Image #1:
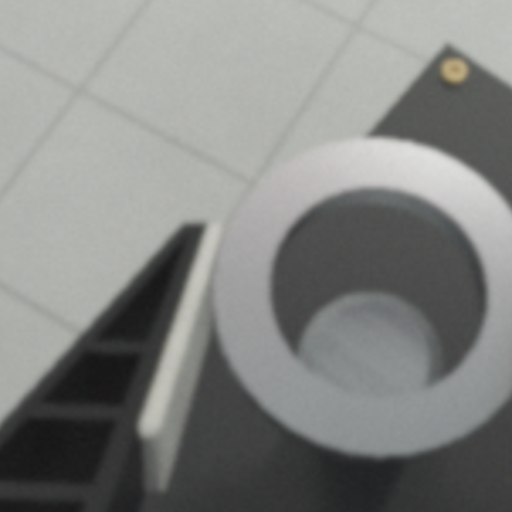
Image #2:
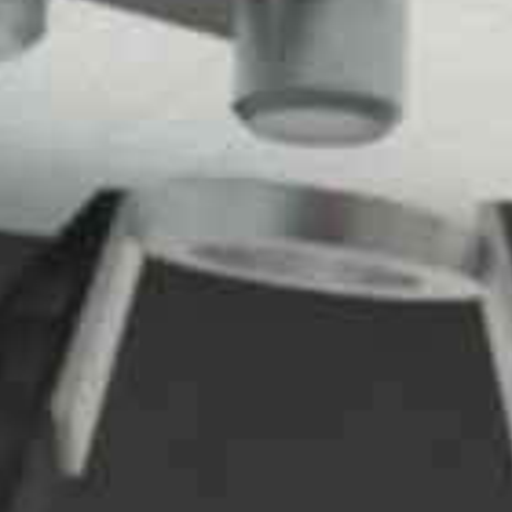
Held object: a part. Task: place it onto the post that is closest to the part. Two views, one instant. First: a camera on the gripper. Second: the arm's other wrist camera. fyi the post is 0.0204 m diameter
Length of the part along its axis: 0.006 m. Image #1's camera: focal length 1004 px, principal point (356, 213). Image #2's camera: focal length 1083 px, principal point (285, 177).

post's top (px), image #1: (370, 358)
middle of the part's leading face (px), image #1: (374, 301)
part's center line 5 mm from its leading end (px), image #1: (378, 290)
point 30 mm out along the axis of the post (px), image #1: (377, 297)
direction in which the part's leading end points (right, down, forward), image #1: [-0.10, 0.37, 0.92]
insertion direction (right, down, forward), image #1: [-0.01, 0.36, 0.93]
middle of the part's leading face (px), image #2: (311, 219)
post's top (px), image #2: (317, 130)
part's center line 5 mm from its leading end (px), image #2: (306, 260)
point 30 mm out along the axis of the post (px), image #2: (303, 390)
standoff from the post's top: 9.6 mm
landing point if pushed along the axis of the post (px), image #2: (315, 142)
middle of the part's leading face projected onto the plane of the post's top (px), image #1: (372, 320)
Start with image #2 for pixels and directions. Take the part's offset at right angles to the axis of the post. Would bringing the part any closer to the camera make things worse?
No
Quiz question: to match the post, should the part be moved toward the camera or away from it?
Toward it
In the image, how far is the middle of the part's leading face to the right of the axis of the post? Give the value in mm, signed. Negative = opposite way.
-0.1
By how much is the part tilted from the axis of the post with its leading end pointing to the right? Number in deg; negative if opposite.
5
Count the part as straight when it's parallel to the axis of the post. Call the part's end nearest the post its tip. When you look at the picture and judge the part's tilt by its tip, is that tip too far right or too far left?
The tip is too far right.
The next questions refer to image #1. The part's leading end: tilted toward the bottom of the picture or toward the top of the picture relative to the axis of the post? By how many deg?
1° down
